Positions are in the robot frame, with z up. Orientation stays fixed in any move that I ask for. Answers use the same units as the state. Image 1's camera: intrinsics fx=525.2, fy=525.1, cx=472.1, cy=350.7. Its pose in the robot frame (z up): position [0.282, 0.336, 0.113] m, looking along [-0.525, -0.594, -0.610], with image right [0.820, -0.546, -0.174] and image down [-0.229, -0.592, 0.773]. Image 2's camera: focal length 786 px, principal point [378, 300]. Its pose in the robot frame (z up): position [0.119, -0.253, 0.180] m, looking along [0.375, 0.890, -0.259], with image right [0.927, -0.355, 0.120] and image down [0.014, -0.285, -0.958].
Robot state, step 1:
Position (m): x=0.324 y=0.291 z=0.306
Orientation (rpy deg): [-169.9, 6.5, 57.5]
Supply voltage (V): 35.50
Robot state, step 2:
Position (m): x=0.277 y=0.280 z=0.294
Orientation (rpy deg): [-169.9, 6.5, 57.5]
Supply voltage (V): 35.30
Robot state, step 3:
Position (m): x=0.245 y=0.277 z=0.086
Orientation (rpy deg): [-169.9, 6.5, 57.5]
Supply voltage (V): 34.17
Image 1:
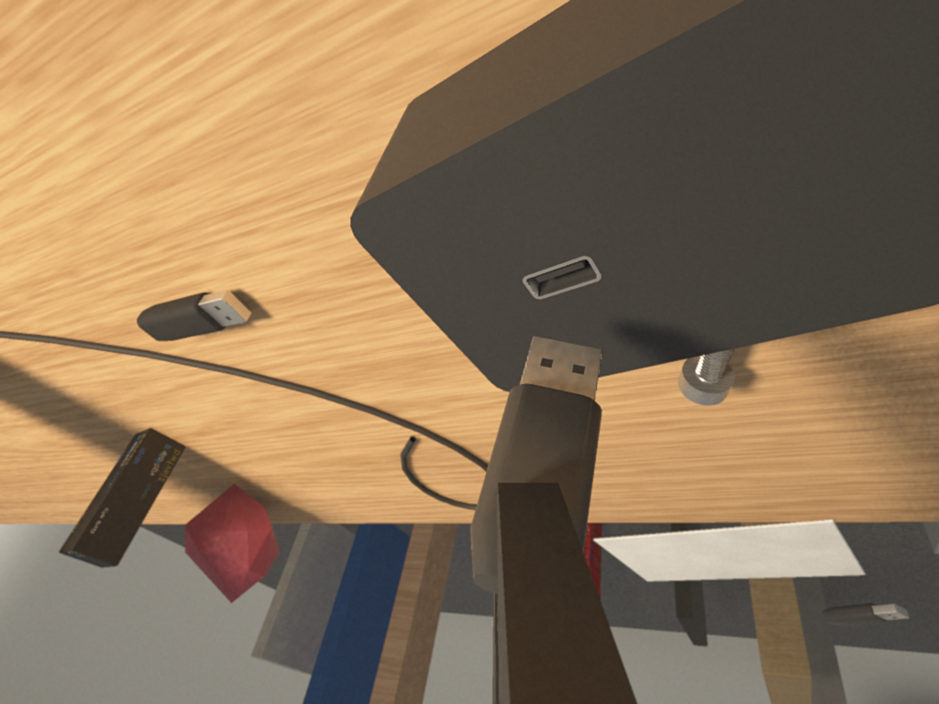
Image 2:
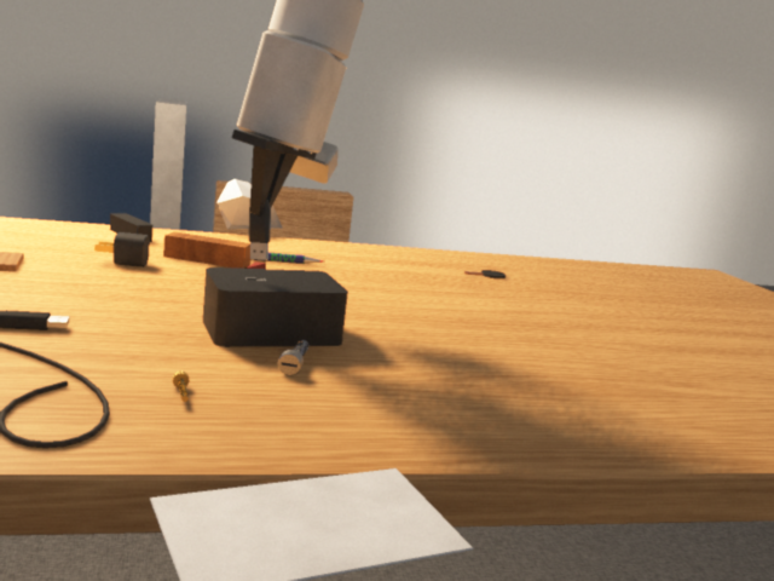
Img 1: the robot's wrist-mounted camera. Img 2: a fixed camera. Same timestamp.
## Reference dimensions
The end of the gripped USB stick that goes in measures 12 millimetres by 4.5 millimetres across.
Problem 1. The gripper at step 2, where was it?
x=0.277 y=0.280 z=0.294
